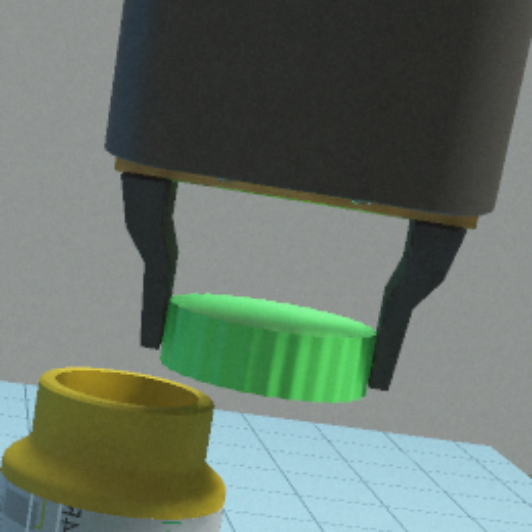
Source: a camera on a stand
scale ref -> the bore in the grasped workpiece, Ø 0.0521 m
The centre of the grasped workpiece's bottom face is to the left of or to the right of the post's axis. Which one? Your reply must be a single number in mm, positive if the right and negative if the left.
37

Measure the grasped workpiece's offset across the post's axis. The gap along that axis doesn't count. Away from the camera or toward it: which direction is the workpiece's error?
Toward the camera.

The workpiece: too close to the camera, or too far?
Too close

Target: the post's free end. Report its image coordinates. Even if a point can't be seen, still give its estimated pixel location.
[127, 387]

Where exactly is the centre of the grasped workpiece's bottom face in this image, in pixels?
[262, 375]

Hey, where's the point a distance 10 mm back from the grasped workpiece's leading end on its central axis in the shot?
[268, 340]

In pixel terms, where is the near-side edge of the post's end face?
[120, 405]

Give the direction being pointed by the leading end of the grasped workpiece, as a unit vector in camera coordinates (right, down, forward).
[-0.15, 0.98, 0.16]

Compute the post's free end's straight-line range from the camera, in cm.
44.1 cm

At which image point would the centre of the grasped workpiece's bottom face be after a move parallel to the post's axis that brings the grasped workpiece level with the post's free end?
[254, 421]

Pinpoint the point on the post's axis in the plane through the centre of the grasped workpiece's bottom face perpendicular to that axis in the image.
[134, 344]

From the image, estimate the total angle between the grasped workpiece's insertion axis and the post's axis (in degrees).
0
